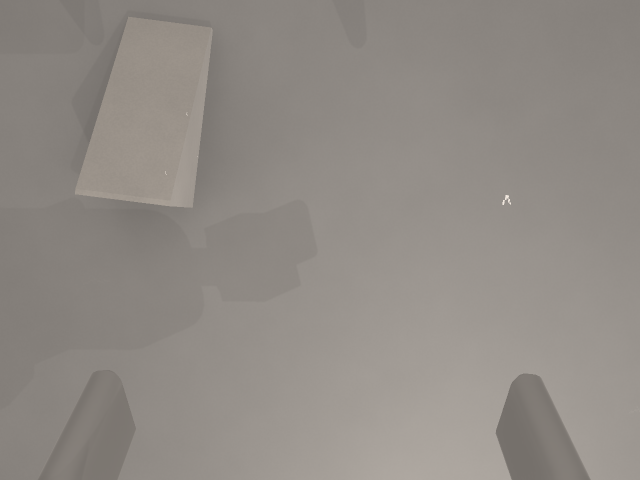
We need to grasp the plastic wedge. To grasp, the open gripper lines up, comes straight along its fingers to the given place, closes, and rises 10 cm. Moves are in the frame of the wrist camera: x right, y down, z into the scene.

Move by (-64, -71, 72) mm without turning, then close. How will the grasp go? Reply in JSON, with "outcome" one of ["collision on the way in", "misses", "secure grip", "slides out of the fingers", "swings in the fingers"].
{"outcome": "secure grip"}

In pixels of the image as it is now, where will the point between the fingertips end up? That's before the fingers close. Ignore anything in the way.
(145, 145)
